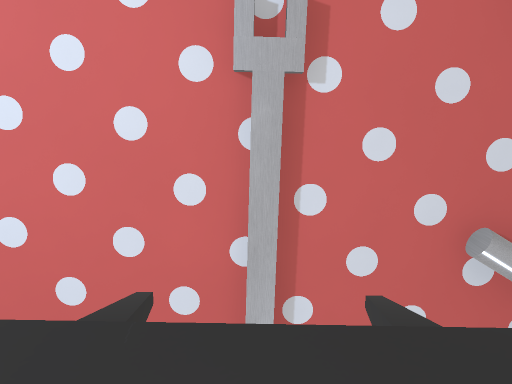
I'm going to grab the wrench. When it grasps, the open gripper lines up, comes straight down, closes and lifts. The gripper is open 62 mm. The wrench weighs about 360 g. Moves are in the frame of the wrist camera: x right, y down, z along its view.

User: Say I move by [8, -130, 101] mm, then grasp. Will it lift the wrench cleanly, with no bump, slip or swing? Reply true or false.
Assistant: false
